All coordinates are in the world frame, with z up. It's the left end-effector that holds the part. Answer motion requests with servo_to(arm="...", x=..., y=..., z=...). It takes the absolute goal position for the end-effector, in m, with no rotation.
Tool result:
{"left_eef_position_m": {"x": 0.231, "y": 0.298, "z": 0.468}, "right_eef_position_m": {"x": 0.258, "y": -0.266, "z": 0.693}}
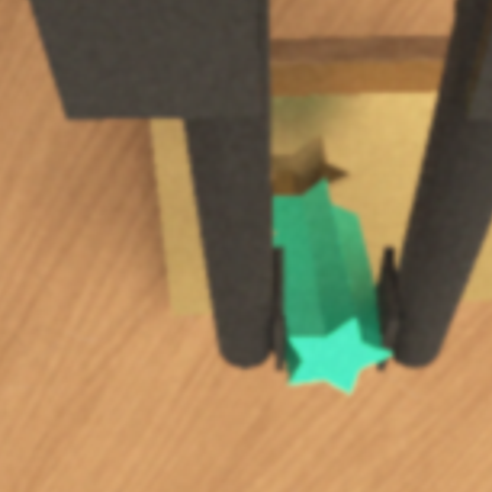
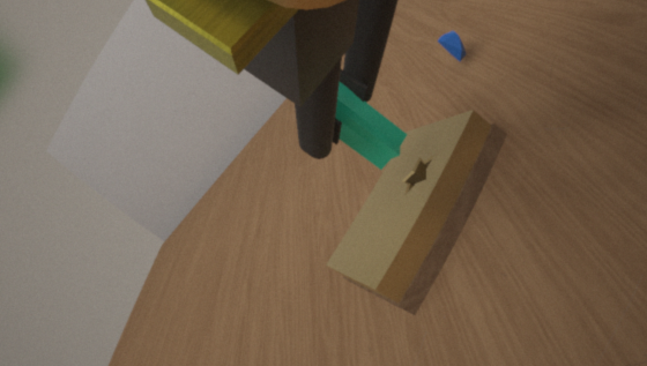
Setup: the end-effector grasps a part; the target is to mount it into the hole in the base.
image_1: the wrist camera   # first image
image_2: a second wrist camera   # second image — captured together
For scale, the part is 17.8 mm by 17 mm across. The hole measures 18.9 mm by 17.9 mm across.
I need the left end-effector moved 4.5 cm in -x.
servo_to(arm="left", x=0.186, y=0.298, z=0.468)
